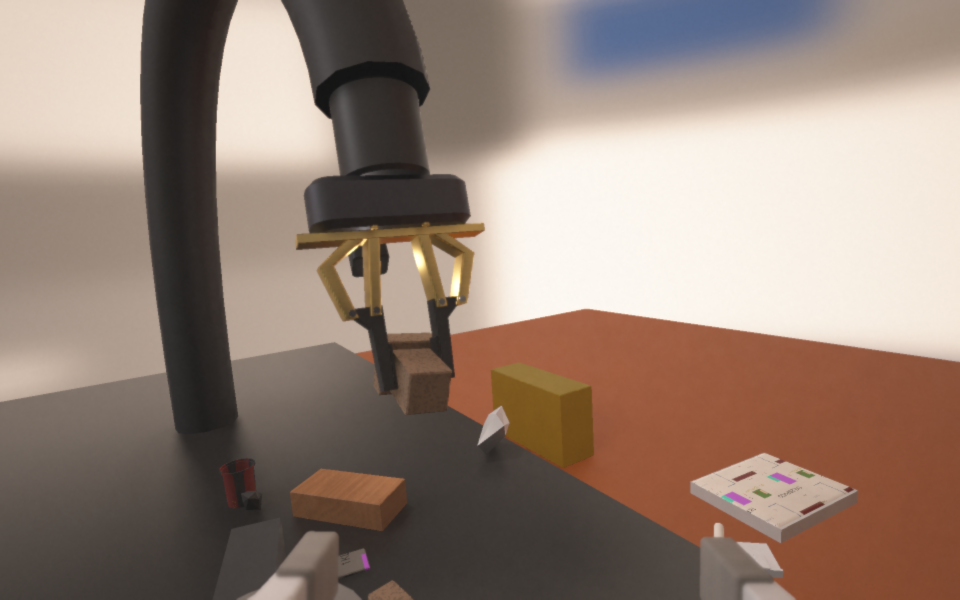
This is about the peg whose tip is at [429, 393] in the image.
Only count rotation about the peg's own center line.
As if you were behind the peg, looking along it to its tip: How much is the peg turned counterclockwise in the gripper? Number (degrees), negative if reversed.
8

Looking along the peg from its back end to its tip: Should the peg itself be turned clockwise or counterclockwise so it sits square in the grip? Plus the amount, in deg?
Clockwise, 8°

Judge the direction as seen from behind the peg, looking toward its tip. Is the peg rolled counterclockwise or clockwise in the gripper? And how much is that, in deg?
Counterclockwise, 8°

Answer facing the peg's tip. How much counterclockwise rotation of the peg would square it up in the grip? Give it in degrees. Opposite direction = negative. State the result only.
8

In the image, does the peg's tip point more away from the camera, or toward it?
Toward
